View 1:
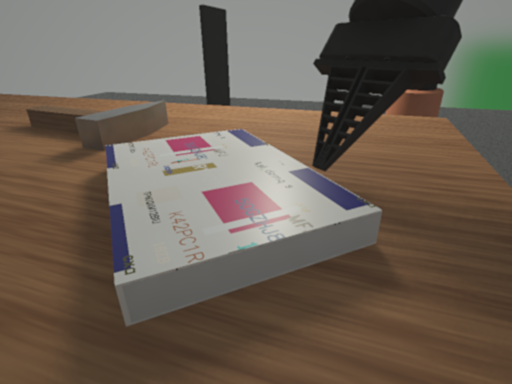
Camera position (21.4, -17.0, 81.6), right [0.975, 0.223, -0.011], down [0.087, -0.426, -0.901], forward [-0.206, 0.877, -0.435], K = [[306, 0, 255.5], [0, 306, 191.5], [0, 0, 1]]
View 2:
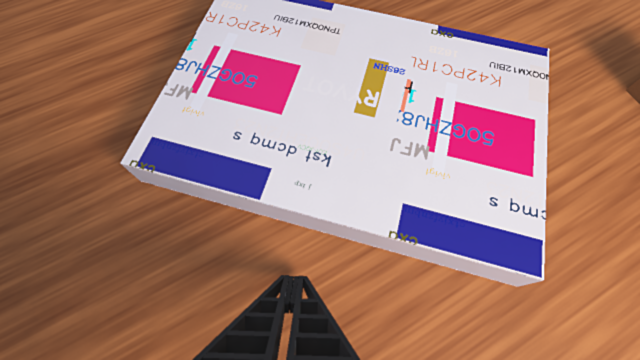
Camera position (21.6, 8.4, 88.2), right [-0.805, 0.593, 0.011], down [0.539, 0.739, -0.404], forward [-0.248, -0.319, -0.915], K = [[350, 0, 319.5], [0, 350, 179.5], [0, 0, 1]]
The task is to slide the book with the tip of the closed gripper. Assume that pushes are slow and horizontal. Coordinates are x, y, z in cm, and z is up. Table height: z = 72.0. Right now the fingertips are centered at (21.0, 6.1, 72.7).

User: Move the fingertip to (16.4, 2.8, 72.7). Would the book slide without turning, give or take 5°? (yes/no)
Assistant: yes

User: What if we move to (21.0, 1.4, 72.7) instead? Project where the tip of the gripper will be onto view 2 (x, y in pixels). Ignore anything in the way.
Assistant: (237, 197)
